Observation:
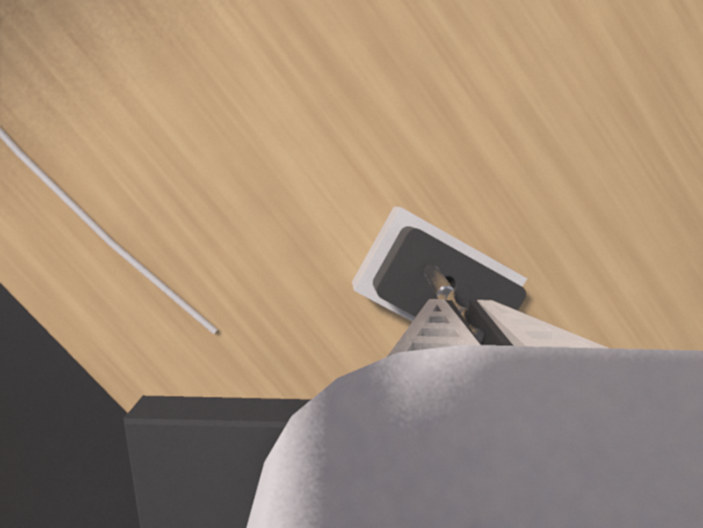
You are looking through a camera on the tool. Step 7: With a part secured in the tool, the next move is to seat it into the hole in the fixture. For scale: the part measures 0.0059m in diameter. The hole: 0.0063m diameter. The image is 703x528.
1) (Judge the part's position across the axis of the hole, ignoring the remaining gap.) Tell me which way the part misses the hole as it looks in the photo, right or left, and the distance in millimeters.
Left, 8.0 millimeters
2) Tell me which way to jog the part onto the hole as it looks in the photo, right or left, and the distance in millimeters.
Right, 8.0 millimeters
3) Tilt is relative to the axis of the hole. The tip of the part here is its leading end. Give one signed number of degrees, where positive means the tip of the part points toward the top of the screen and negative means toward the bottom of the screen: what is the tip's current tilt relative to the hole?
8
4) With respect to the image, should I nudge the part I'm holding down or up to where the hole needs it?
down
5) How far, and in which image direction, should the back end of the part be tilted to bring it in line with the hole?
3° to the right
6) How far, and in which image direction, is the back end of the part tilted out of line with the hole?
3° to the left
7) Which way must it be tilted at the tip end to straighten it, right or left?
left
